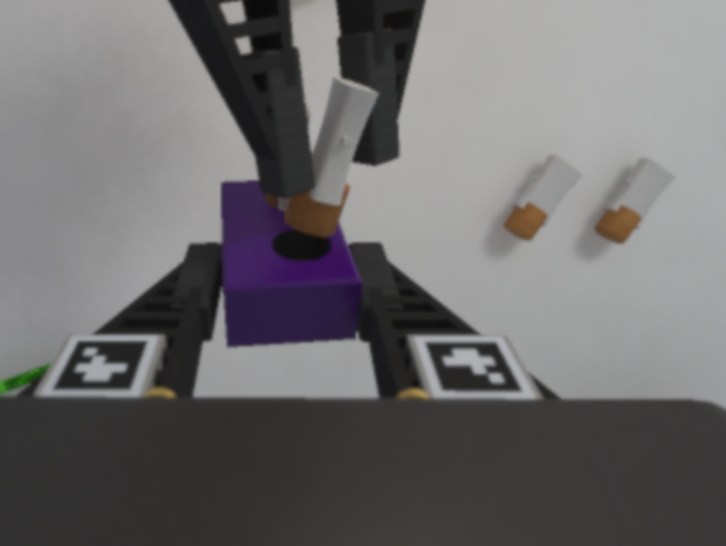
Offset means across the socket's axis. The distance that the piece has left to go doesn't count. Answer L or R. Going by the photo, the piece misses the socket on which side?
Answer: R
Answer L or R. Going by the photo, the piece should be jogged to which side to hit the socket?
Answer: L
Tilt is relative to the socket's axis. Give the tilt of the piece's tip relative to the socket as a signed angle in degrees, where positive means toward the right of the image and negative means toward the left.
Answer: -15°
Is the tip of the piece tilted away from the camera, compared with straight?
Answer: No
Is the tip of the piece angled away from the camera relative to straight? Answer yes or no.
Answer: no
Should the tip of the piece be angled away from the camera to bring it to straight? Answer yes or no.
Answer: yes
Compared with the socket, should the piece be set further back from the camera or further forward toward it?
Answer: Further forward
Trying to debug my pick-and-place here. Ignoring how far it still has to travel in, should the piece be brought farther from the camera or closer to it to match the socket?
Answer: Closer
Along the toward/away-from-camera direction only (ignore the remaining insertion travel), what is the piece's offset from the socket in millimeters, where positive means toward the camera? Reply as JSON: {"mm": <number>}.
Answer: {"mm": -4.7}
